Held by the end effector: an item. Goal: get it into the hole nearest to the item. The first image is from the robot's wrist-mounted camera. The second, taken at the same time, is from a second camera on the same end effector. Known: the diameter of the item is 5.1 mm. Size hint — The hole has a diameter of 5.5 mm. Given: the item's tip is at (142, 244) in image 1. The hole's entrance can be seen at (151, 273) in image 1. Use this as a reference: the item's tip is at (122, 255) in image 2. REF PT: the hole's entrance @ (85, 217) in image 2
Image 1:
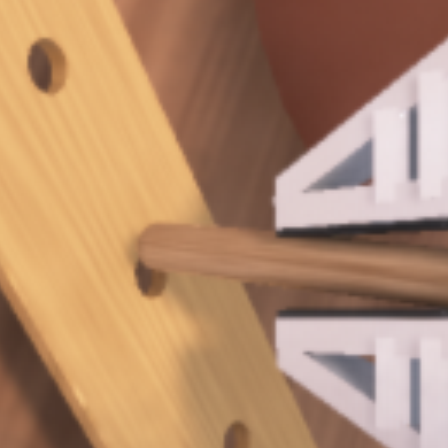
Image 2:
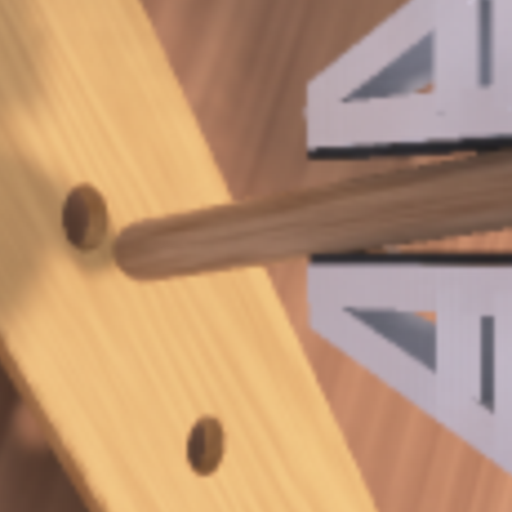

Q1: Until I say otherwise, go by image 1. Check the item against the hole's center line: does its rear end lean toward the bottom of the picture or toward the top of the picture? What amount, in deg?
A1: down, 7.3°
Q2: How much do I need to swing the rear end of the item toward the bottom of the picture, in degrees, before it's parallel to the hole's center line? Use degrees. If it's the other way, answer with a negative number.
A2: -7.3
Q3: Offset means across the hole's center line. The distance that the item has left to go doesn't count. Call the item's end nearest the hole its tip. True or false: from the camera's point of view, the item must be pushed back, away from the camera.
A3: True
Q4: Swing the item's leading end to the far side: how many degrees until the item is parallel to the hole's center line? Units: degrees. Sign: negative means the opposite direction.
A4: +0.5
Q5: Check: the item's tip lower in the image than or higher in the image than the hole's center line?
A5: higher
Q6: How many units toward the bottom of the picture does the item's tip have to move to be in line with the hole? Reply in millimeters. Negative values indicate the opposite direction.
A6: +3.2
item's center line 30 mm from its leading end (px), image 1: (405, 273)
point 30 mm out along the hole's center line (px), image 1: (408, 265)
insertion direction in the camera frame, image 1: [-0.69, -0.02, 0.72]
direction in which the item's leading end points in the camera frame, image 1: [-0.70, -0.15, 0.70]
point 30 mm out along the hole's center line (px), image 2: (422, 209)
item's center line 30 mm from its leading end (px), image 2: (456, 198)
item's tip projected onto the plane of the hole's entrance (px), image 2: (110, 255)
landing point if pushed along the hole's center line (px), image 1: (133, 244)
